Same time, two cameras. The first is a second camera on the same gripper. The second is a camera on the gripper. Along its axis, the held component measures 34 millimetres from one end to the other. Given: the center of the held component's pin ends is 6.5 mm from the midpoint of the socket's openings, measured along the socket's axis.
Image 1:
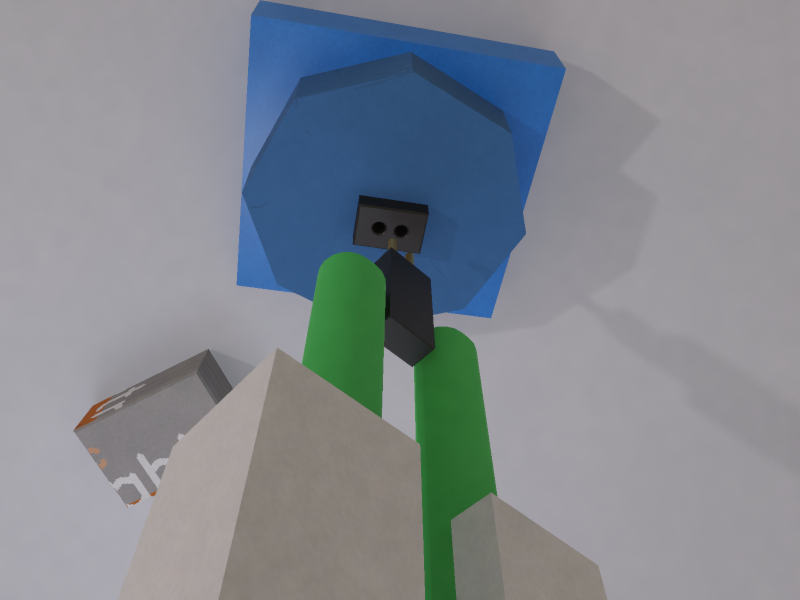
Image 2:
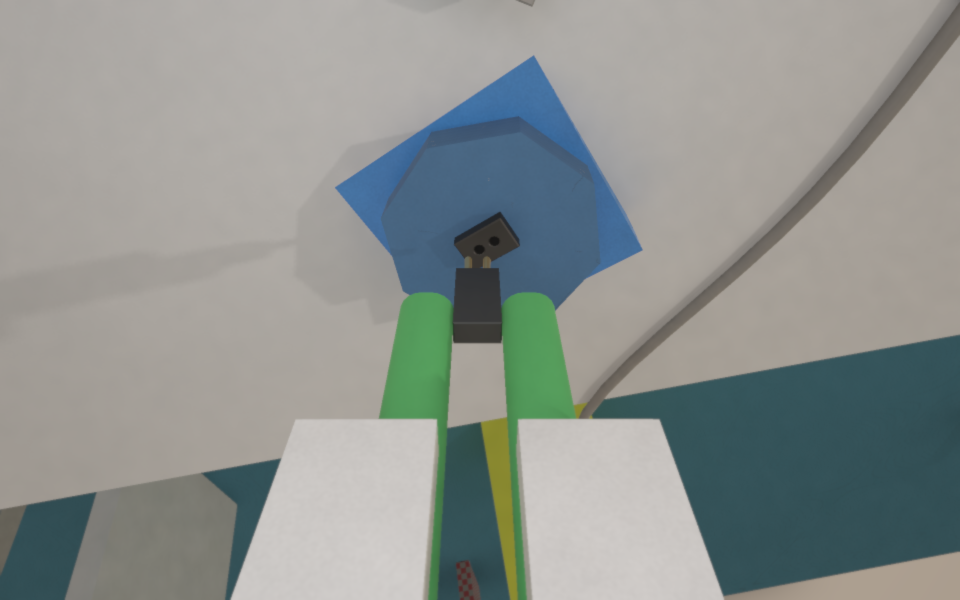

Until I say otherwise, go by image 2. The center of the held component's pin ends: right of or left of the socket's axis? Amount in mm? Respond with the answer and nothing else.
2.5 mm left
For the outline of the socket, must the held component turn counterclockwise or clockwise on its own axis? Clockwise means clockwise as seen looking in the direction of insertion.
counterclockwise
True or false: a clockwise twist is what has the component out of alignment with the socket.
True
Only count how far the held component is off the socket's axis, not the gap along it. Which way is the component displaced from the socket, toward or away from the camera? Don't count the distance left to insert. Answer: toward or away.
away
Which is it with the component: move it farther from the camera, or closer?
Move it closer to the camera, 0.8 mm.
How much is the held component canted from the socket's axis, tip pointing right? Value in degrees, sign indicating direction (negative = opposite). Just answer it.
-1
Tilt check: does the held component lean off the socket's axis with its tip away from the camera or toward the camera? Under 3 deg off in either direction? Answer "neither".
neither
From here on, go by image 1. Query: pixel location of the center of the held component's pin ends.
[401, 249]
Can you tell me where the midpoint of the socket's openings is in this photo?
[390, 230]
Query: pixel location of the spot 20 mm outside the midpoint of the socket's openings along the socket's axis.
[391, 278]
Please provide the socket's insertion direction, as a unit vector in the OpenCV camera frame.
[-0.02, -0.57, 0.82]
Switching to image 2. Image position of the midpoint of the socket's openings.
[486, 246]
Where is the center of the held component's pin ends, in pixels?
[477, 259]
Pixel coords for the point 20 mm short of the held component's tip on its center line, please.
[477, 300]
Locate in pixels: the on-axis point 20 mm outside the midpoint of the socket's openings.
[485, 283]
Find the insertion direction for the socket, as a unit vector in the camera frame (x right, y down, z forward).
[0.03, -0.56, 0.83]
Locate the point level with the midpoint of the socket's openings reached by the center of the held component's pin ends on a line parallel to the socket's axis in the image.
[478, 248]
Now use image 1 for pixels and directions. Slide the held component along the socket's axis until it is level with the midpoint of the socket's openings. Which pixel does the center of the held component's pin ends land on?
[400, 234]
